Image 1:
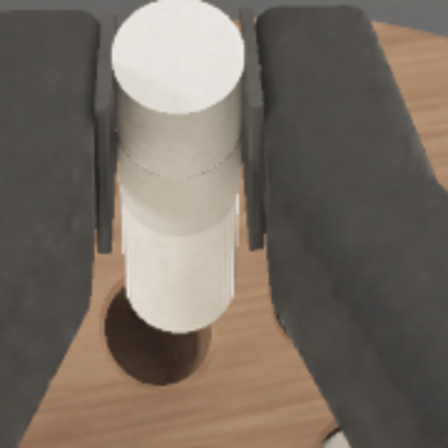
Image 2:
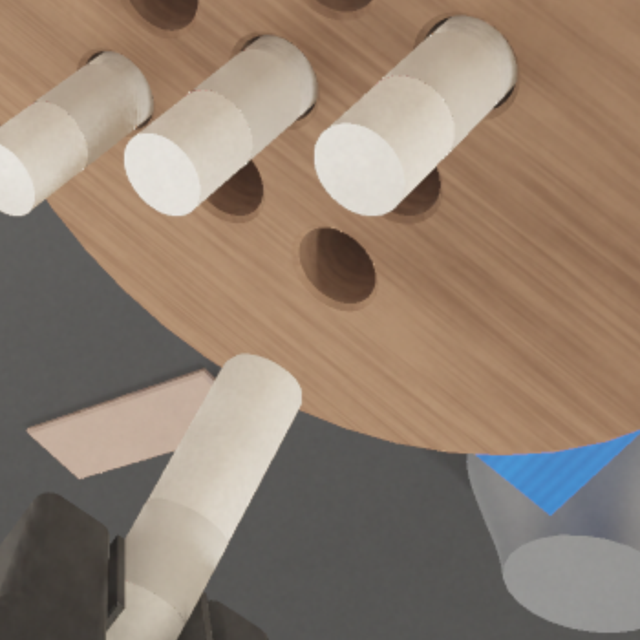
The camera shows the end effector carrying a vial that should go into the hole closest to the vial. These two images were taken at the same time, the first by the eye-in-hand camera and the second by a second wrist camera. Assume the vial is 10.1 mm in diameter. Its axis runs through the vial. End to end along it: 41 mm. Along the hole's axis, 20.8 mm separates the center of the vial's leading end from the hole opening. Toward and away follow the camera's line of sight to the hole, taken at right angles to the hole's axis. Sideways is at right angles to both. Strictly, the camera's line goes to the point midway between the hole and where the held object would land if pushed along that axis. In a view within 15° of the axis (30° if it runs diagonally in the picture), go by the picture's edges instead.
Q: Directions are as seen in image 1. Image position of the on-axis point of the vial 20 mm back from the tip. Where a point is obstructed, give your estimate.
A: [179, 184]

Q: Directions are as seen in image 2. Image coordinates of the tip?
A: [266, 378]

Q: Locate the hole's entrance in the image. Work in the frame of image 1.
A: [159, 327]

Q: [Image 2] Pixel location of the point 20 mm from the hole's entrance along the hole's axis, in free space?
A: [248, 356]

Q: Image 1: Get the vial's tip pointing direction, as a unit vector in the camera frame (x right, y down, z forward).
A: [-0.02, 0.62, 0.78]

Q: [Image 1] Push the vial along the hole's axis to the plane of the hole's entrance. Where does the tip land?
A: [129, 334]

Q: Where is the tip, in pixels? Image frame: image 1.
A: [180, 284]

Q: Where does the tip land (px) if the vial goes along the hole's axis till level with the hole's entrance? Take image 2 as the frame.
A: [354, 284]

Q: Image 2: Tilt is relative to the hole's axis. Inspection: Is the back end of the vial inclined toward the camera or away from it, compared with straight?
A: The back end is inclined 12° away from the camera.

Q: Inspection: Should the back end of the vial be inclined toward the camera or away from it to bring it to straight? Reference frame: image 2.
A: The back end should be inclined 12° toward the camera.

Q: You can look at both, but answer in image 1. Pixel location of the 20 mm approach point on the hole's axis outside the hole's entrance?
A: [211, 279]

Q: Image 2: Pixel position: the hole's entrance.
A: [334, 269]

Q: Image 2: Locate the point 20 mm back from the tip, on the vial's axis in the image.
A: [189, 518]
